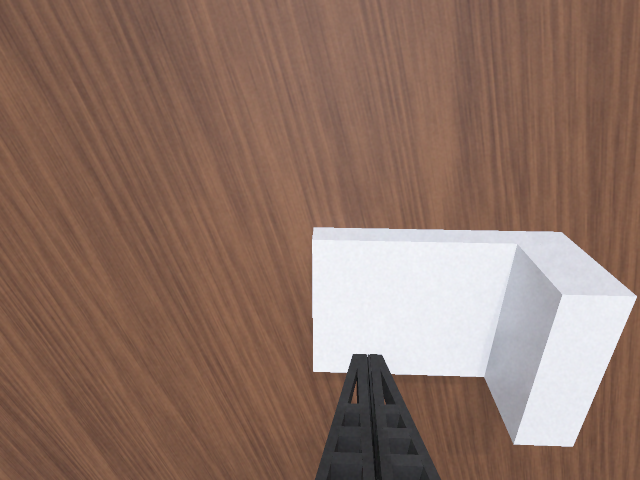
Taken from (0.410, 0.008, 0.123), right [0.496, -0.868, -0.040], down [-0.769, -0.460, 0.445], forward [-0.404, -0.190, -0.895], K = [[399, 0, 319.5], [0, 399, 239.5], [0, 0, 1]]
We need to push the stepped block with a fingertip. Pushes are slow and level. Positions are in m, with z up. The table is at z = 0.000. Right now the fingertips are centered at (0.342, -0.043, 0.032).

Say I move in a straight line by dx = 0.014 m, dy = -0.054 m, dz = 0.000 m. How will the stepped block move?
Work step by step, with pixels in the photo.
The push goes from (366, 359) to (538, 399).
In the photo, it goes mostly right.
The center of mass is at (470, 320). Projected to the push's height, it's at (491, 362).
The push's line passes below the center of mass.
Pushing right, below the center of mass, turns it counterclockwise.
Answer: It slides, and turns counterclockwise by about 10° (seen from above).

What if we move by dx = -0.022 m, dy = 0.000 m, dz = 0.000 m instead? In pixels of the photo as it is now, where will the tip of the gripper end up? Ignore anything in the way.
(329, 403)

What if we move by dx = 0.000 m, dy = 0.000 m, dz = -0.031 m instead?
(361, 298)

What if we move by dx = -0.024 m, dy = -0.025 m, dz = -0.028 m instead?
(383, 373)

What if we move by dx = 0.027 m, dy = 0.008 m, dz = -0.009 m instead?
(392, 262)

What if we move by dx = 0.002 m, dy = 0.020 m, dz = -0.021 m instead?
(316, 286)

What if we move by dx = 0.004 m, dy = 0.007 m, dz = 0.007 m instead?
(354, 355)
